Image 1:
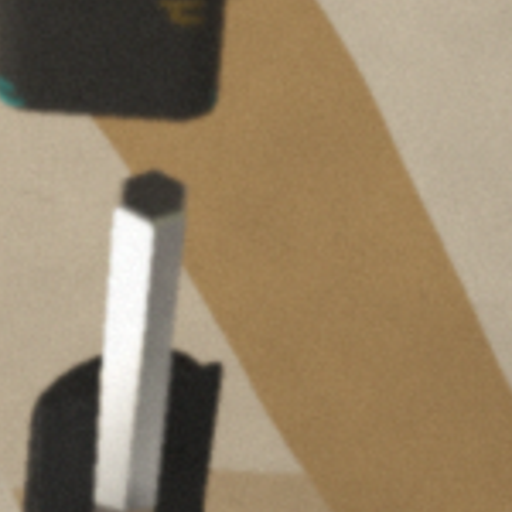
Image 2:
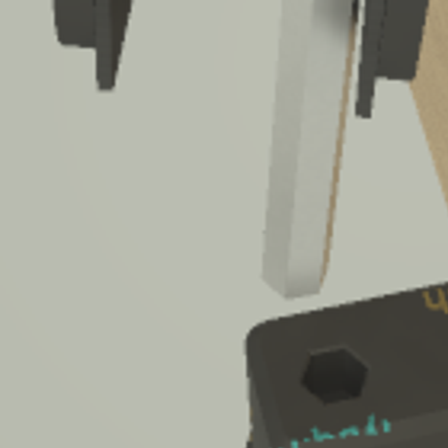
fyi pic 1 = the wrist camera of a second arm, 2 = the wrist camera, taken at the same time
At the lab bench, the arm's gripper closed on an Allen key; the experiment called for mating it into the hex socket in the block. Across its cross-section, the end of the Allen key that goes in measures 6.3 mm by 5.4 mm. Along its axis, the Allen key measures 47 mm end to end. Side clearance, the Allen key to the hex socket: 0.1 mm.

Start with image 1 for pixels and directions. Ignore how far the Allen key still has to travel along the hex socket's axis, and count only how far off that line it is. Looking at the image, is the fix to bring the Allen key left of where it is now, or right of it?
The fix is to bring it left.
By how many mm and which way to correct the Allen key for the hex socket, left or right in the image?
4 mm left
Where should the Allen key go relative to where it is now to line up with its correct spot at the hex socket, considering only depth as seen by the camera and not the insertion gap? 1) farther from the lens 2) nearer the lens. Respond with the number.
1
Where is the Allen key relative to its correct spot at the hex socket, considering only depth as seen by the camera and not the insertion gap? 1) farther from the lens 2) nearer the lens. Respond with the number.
2
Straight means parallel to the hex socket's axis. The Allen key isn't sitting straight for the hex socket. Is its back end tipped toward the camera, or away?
Away
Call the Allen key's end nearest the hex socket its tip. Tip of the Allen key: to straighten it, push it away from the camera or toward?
Away
